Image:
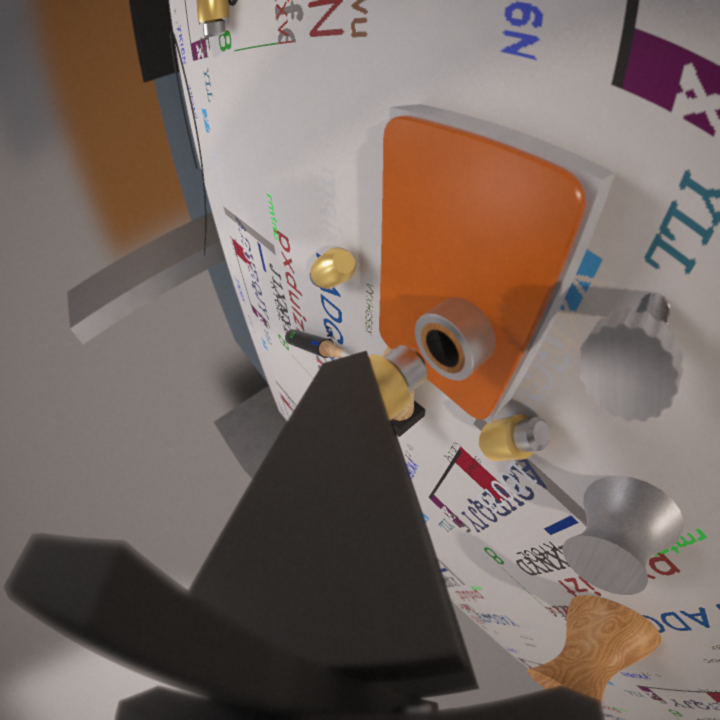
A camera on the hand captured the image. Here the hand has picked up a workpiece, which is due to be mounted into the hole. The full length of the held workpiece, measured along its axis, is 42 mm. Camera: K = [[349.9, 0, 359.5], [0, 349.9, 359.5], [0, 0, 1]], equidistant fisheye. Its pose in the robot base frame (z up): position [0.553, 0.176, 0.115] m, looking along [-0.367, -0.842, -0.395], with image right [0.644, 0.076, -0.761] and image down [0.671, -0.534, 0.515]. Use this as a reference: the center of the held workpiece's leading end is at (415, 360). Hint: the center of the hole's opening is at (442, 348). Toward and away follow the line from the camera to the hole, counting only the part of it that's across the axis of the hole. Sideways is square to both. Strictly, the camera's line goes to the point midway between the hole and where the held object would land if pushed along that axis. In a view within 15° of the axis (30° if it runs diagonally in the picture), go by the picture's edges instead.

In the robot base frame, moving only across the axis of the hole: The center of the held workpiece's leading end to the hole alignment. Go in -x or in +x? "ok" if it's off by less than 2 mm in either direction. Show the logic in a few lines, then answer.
Move down in the image ≈ 2.5 mm, along [0.96, -0.29, 0.00]
Move away from the camera ≈ -3.0 mm, along [-0.29, -0.96, 0.00]
x: 2.5 × 0.96 + -3.0 × -0.29 = 3.3 mm
Final answer: +x
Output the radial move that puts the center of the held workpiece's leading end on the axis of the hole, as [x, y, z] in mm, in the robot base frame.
[3.3, 2.1, 0.0]
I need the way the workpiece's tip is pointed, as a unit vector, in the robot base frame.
[0.00, 0.00, -1.00]
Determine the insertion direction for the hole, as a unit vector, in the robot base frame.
[0.00, 0.00, -1.00]
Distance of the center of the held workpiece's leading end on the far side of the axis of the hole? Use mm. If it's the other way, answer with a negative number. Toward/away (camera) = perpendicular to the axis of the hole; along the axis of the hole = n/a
3.0
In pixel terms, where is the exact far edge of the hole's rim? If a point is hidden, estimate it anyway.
(432, 355)
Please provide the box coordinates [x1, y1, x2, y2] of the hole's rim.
[425, 329, 459, 367]
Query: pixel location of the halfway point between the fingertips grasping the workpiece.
(360, 392)
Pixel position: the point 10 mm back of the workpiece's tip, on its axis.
(395, 375)
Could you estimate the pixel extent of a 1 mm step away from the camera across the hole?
1.5
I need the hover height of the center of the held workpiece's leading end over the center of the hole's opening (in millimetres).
11.1 mm
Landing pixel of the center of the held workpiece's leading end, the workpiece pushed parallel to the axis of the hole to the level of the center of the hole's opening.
(434, 346)
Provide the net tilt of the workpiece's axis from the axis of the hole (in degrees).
0°
